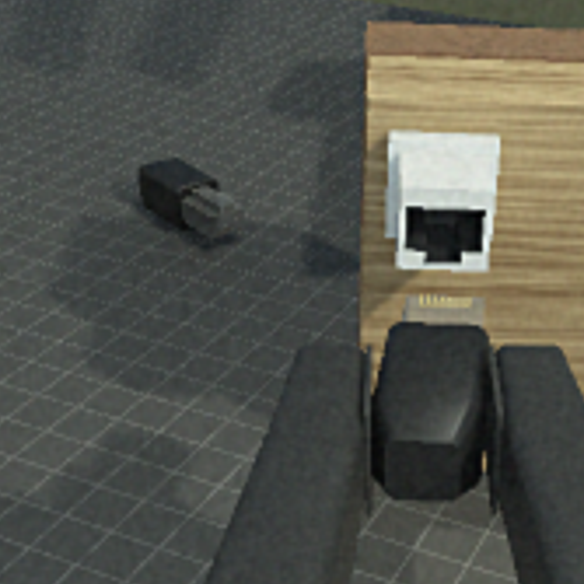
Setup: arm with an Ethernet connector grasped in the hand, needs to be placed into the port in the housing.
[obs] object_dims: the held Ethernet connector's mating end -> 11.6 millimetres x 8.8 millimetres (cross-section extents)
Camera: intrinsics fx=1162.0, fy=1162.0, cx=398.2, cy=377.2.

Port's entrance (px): (444, 230)
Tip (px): (445, 315)
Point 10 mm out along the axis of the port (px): (446, 257)
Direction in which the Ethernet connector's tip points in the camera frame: [0.10, -0.50, 0.86]
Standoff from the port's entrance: 18.0 mm

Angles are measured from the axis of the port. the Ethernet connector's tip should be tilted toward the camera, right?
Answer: yes

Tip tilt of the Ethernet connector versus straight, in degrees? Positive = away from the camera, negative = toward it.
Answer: +2°

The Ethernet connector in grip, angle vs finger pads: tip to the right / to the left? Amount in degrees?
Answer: 6° right

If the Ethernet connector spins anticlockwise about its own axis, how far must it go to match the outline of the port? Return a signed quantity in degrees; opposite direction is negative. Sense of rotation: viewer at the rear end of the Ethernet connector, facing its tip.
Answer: -3

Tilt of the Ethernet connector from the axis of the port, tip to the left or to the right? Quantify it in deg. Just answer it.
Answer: 6° right

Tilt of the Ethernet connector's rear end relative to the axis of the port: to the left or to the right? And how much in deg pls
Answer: 6° left

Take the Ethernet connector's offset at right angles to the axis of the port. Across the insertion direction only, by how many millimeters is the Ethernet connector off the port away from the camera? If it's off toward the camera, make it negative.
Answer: +5.8 mm

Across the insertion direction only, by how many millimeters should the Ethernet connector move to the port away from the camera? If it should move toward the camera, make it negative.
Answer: -5.8 mm
